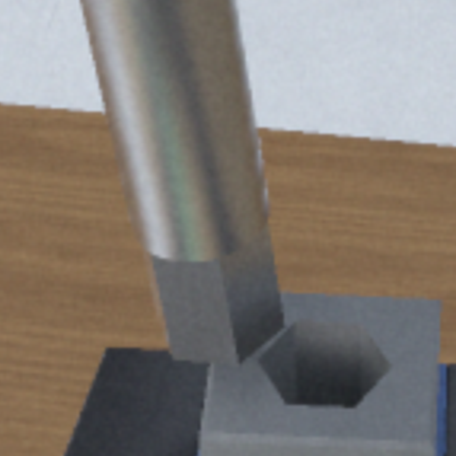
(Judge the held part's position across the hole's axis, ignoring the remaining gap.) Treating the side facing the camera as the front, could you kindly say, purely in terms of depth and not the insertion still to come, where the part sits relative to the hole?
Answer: Behind it
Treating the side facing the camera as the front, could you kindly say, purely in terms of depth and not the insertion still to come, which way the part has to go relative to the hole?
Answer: Toward the front
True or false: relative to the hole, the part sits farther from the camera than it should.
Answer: True
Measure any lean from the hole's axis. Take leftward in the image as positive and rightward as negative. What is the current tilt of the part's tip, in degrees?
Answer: -5.8°
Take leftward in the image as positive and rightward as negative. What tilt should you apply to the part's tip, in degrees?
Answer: 5.8°
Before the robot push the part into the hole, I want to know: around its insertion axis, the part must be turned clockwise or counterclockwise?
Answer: Counterclockwise
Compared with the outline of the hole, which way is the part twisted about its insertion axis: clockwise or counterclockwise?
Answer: It's twisted clockwise.
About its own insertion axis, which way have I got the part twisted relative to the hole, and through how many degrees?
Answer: Clockwise, through 8.7 degrees.
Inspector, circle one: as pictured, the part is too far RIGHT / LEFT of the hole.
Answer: Left
